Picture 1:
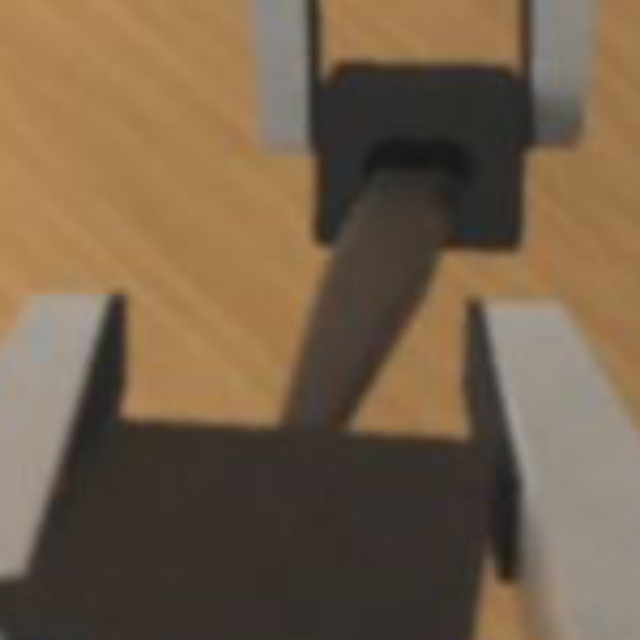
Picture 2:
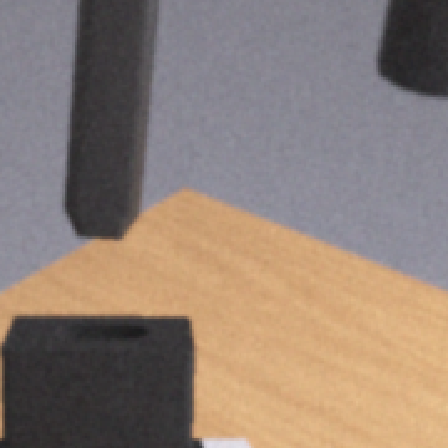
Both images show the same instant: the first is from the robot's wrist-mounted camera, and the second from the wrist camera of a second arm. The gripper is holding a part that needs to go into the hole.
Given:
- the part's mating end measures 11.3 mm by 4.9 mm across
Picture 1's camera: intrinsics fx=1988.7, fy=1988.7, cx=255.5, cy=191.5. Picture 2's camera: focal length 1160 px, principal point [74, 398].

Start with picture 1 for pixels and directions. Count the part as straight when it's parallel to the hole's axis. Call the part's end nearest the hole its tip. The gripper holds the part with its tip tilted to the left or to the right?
The tip is tilted to the right.
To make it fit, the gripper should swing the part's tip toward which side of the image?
Left
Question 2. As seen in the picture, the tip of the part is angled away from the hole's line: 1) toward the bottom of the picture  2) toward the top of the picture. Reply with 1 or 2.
2
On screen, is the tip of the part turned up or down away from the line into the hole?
up
